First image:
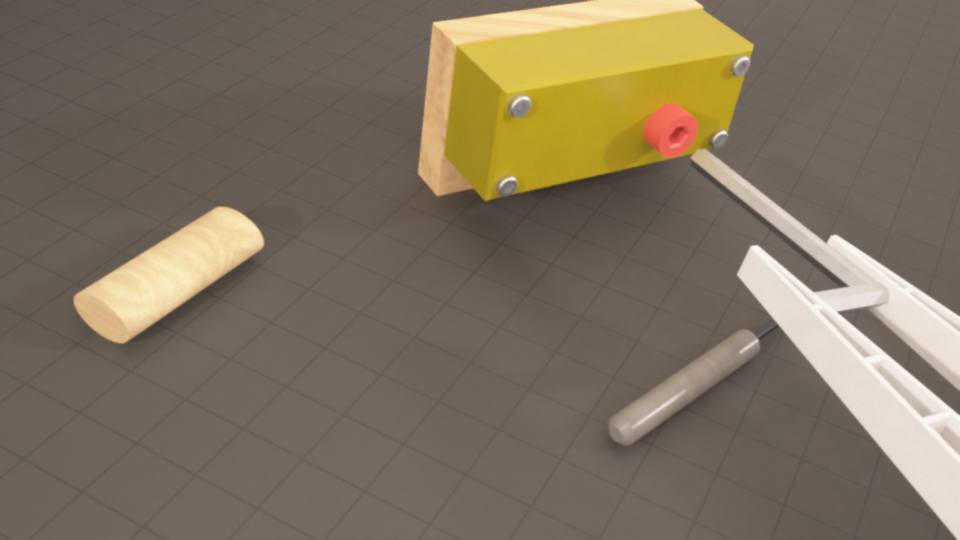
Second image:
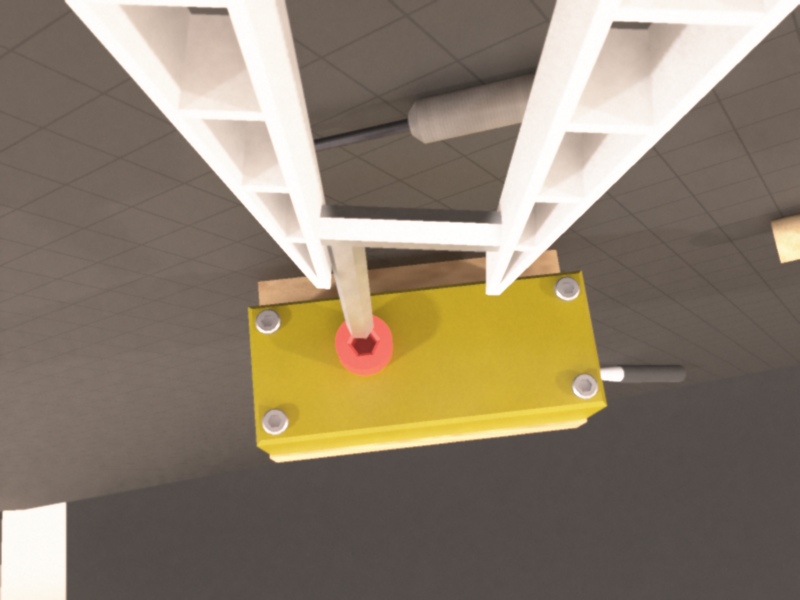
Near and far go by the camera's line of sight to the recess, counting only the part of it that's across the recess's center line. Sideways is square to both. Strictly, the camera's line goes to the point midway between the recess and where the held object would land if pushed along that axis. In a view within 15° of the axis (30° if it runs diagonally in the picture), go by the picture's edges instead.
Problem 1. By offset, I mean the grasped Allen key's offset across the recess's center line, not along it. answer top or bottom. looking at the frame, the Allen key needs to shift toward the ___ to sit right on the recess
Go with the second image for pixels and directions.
bottom
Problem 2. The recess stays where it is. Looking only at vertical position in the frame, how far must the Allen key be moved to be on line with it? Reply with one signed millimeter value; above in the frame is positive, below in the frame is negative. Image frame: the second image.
-1 mm
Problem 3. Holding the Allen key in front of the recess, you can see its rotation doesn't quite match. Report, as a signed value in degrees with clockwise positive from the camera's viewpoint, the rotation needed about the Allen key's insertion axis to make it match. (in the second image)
-9 degrees
